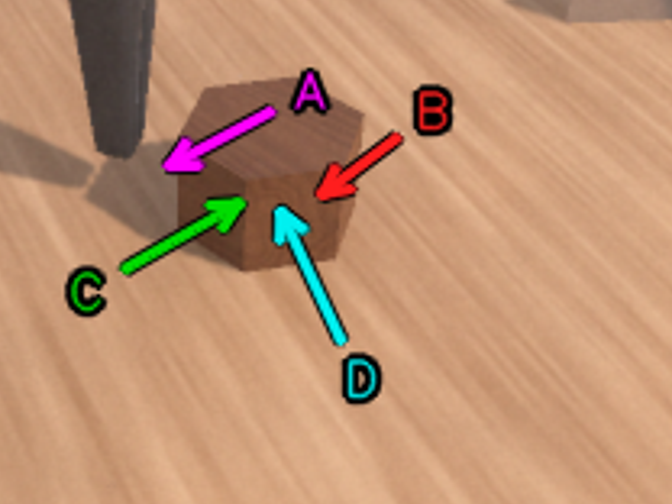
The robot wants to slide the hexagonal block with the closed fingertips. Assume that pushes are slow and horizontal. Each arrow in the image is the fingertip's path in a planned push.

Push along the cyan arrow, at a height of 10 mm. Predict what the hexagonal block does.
It slides along with almost no turn.
